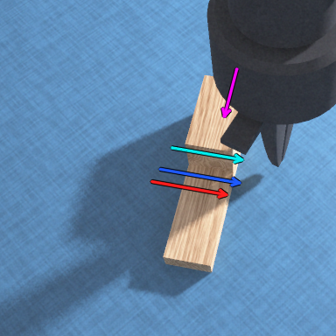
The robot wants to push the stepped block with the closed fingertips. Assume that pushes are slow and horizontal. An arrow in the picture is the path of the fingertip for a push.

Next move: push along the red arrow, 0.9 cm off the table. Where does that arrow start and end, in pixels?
From (151, 181) to (226, 194)

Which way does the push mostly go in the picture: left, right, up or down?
right

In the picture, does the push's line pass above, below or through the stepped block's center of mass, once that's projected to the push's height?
Below it

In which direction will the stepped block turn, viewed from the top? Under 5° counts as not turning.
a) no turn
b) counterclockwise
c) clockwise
b
